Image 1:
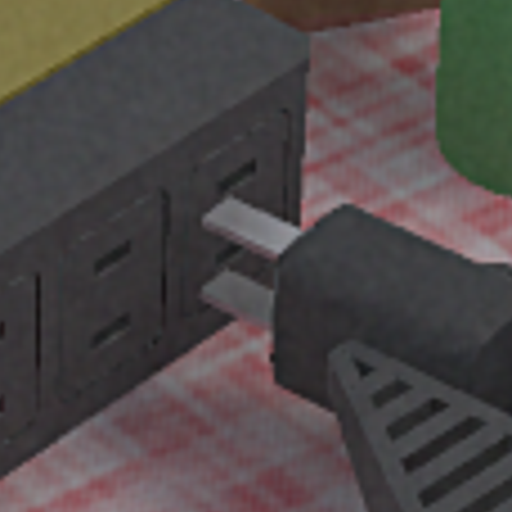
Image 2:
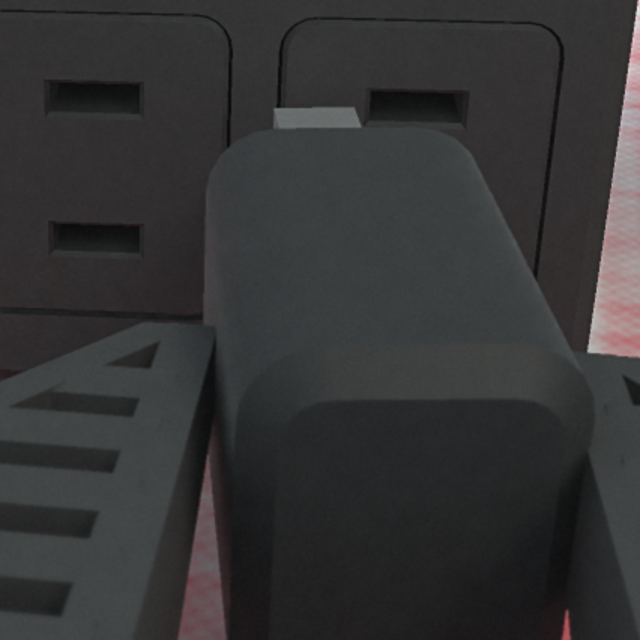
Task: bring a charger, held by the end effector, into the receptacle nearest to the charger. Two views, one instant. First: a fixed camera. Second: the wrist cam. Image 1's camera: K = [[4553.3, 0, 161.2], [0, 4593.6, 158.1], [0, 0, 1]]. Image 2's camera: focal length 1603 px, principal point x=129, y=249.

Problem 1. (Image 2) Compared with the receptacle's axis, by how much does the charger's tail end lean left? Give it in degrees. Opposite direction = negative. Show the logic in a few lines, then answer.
Tip at x=309, y=188
30 mm back along its center line: x=361, y=383
If it were straight, that would be at x=316, y=383
The difference has a component of 44.4 px right
At about 15.82 px/mm, that's 44.4 / 15.82 = 2.8 mm
Its tail end leans asin(2.8 / 30) = 5° that way, so its tip points left
Final answer: -5
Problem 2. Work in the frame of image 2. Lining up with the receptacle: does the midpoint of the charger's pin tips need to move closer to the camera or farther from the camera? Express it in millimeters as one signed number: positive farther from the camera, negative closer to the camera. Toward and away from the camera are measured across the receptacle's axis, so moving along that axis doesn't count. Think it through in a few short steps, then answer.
Image 2: tip at x=309, y=188, receptacle at x=410, y=181
Image 1: tip at x=212, y=246, receptacle at x=236, y=214
Let g be the gap along the axis, d the offset away from image 2's camera, and s the offset to the right in image 2
s ≈ -8.1 mm
In image 2 it looks -0.9 mm out along the axis: 0.42 g + 0.91 d + 0.07 s = -0.9
In image 1 it looks -0.8 mm out along the axis: 0.86 g + 0.41 d + 0.31 s = -0.8
Solving: g = 2.8 mm, d = -1.6 mm
Final answer: 1.6
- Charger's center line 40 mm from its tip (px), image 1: x=447, y=358
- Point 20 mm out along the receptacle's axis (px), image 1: x=343, y=275
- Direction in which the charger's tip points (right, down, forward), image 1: [-0.80, -0.37, 0.47]
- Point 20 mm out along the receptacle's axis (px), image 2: x=430, y=297
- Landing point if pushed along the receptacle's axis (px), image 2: x=308, y=174
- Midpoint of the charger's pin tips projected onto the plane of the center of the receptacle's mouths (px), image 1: x=197, y=238
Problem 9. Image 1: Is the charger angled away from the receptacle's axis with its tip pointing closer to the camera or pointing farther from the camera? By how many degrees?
Closer, 4°
